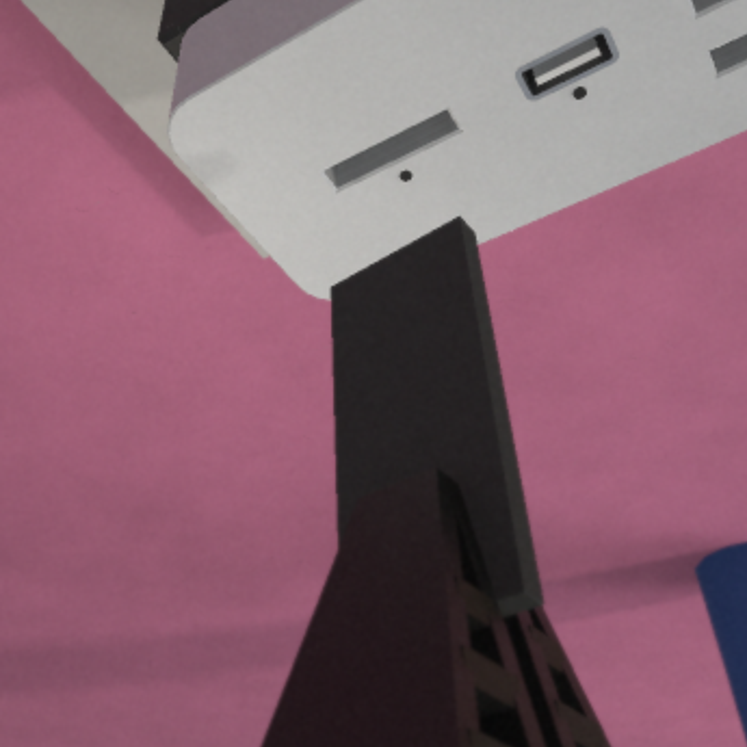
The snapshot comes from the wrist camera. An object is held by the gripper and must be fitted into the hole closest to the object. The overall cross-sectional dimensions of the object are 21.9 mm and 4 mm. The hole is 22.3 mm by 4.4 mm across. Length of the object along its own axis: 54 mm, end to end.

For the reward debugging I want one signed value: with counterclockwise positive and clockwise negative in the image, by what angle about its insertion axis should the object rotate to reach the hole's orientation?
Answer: -6.4°
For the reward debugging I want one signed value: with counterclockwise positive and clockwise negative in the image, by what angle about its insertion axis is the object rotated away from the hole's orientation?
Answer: 6.4°
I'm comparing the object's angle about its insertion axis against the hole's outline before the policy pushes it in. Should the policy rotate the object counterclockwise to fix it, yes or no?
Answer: No.
